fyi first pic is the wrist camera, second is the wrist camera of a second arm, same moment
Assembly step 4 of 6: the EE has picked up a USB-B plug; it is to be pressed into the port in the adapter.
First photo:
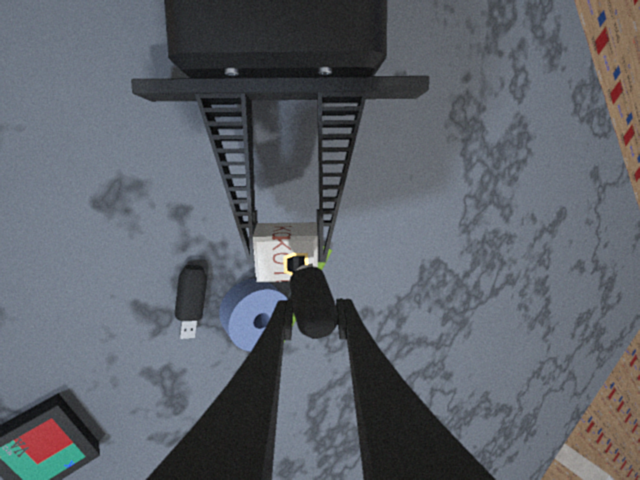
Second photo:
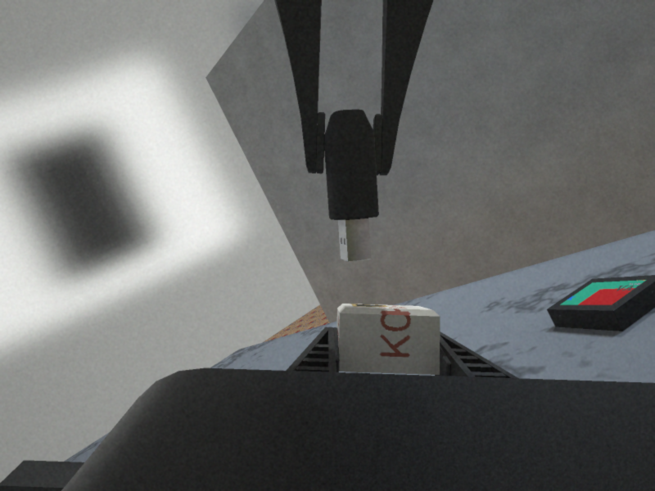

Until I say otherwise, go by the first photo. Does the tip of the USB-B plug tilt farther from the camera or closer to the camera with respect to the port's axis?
farther
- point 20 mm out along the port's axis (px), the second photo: (371, 237)

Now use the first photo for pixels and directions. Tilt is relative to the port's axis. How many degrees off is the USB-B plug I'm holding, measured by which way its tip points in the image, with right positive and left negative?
-5.2°

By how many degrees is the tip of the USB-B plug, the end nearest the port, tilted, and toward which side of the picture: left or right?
5.2° to the left
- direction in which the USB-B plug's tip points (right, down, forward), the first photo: [-0.12, -0.26, 0.96]

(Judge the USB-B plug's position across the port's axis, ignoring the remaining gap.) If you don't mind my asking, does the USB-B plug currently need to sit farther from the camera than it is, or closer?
farther

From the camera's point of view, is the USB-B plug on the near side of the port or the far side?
The near side.
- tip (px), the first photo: (305, 274)
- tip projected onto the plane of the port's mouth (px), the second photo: (355, 305)
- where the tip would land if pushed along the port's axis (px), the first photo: (306, 259)
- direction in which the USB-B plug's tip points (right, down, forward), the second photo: [0.07, 0.99, 0.08]
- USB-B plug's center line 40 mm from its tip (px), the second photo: (347, 119)
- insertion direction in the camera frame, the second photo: [-0.03, 1.00, -0.08]
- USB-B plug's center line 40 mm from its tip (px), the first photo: (317, 320)
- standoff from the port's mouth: 13 mm
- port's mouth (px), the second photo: (369, 305)
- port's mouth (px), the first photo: (295, 264)
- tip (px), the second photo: (356, 259)

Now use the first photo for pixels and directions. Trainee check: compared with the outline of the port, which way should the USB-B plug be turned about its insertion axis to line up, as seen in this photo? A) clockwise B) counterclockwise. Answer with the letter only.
A

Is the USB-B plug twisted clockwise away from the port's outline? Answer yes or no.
No
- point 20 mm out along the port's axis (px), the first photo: (294, 289)
